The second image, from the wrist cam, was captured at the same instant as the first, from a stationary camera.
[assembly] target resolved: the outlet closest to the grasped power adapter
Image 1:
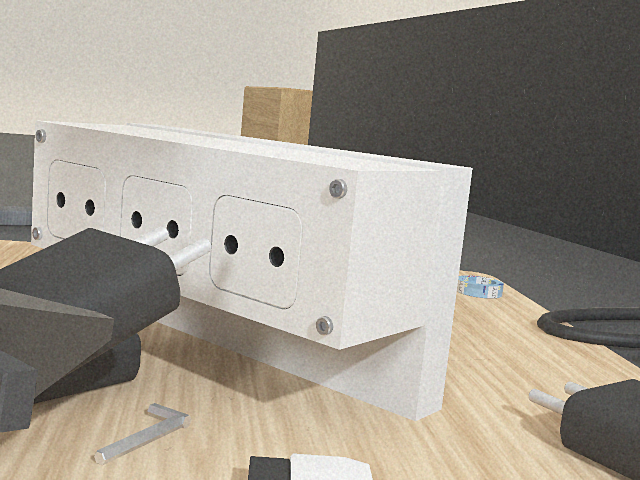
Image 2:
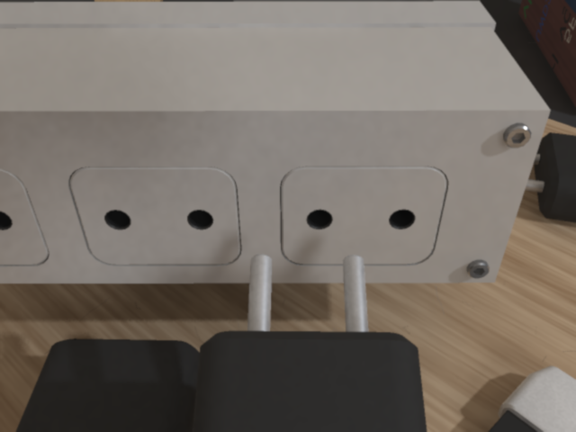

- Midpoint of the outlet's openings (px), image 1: [253, 250]
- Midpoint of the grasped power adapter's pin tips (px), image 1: [185, 238]
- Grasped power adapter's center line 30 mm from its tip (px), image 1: [101, 283]
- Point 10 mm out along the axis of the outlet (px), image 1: [228, 253]
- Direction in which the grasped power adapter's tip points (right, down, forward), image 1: [0.64, -0.40, 0.66]
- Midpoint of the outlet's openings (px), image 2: [360, 219]
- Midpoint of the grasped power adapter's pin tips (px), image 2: [307, 258]
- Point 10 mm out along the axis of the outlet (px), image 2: [365, 249]
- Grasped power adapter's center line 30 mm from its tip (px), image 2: [308, 407]
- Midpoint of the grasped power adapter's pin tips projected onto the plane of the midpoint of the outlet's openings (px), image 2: [305, 211]
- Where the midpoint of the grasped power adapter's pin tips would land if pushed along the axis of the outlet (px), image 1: [224, 234]
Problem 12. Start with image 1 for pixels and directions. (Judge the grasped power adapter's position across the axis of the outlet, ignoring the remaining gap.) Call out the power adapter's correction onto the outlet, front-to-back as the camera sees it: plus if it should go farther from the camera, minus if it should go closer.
-11.8 mm
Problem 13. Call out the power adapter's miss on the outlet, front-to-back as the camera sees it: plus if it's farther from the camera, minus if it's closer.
+11.8 mm
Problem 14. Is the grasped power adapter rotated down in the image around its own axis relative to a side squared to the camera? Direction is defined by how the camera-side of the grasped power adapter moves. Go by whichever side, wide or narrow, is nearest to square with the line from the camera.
Yes
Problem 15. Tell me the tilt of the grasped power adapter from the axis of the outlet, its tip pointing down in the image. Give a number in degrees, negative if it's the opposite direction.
-19
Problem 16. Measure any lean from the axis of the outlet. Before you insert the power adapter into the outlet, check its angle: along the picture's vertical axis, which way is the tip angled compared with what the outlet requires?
Up
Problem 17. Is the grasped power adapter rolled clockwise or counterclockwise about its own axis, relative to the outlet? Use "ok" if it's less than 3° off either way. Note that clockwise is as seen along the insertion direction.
ok
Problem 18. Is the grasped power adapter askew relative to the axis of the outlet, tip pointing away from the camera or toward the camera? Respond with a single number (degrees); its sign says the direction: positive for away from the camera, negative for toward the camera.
-6
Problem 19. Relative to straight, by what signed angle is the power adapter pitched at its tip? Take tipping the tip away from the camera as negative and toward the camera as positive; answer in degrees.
+6°
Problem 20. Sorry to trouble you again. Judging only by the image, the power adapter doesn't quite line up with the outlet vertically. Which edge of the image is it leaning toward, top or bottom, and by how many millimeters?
Top, 5.6 mm
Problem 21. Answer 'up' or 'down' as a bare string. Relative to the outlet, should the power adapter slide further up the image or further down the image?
down
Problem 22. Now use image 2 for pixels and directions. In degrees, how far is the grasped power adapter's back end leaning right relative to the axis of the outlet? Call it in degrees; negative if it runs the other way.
-3
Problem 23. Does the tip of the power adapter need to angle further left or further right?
Further left
